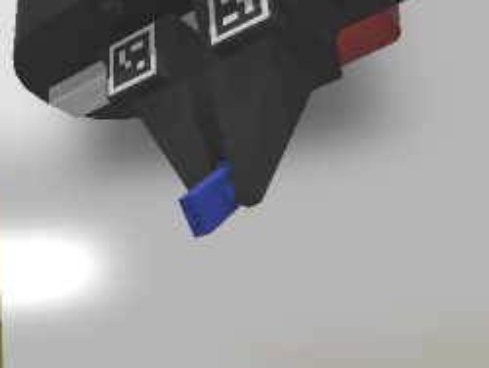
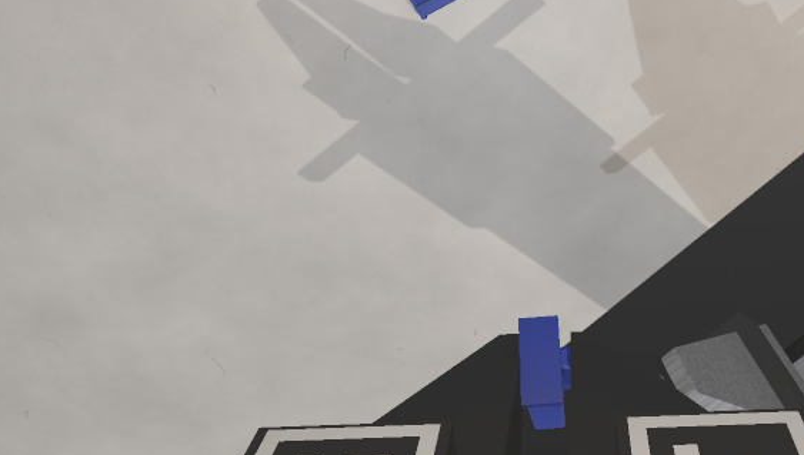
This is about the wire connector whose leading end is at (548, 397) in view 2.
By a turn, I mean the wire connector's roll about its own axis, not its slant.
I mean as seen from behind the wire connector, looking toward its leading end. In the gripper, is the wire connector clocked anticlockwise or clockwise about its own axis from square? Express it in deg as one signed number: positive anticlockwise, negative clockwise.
2
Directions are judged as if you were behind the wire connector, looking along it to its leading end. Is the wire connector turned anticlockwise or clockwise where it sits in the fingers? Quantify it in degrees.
2° anticlockwise
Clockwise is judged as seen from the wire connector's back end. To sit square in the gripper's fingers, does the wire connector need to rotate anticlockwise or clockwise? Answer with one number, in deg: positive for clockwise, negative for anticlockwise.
2
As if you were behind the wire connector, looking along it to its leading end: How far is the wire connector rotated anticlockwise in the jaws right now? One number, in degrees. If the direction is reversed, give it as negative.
2
